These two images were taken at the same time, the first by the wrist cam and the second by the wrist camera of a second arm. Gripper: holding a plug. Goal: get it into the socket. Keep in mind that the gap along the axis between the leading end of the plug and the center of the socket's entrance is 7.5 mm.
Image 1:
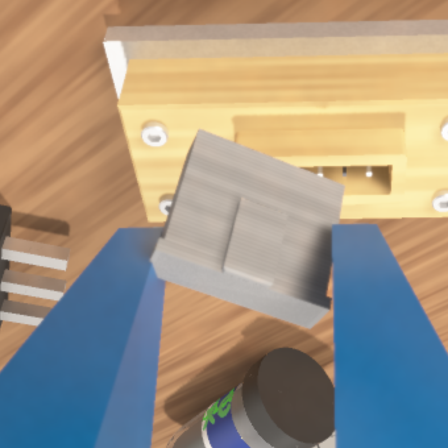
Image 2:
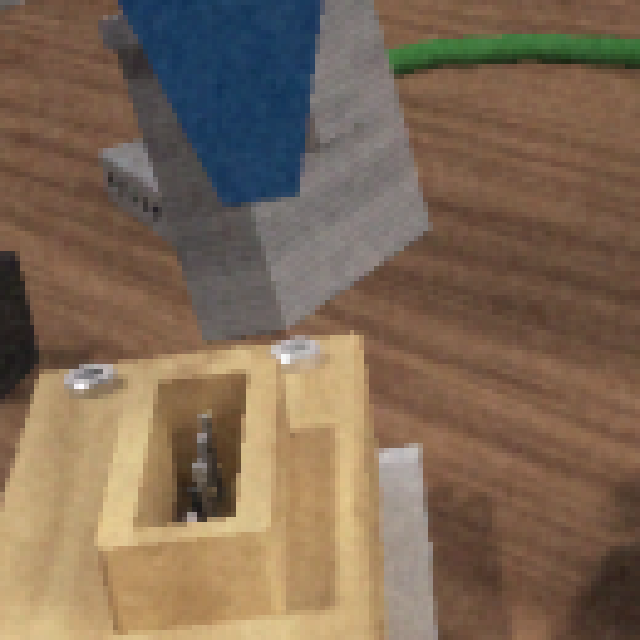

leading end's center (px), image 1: (266, 168)
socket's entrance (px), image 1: (320, 181)
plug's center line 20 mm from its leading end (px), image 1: (240, 277)
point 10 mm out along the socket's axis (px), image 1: (320, 224)
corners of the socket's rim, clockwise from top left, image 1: (247, 167), (392, 164), (390, 194), (250, 197)
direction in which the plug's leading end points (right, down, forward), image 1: [0.15, -0.82, 0.55]
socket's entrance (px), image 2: (194, 444)
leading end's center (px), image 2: (324, 285)
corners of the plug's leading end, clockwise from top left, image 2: (204, 345), (355, 244), (431, 231), (287, 333)
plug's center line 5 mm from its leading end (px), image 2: (305, 218)
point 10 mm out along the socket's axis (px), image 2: (169, 313)
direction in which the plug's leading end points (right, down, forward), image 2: [0.26, 0.89, 0.38]
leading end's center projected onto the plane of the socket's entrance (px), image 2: (338, 380)
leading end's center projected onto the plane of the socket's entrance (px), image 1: (268, 135)
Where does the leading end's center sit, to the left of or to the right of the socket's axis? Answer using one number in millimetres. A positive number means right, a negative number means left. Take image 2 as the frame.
11
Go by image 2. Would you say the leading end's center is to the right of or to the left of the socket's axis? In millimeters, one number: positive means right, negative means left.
11
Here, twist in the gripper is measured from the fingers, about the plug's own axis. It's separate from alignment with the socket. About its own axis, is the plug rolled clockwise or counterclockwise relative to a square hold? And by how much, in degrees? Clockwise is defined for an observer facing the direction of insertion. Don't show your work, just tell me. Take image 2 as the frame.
clockwise, 25 deg
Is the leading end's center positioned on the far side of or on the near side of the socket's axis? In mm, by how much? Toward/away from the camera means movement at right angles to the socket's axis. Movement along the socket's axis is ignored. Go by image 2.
far side, 7 mm
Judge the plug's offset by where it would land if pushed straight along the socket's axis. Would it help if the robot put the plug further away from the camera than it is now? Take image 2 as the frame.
No
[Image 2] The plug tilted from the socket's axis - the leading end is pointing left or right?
right
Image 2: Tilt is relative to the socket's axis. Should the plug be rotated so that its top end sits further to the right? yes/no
yes
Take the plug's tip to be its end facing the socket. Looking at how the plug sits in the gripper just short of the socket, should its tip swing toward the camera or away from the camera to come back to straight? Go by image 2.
Its tip should swing 10° away from the camera.
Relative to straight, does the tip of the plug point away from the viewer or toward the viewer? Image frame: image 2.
toward
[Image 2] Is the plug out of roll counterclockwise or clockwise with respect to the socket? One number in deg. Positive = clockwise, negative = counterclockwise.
25
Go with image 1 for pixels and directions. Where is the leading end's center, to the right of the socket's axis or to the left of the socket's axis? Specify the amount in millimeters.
left, 9 mm
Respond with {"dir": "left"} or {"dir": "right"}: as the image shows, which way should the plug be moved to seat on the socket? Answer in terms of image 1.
{"dir": "right"}
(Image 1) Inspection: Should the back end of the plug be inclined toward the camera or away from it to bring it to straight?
The back end should be inclined 8° toward the camera.
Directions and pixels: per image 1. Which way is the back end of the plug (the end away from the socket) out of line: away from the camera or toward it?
Away from the camera
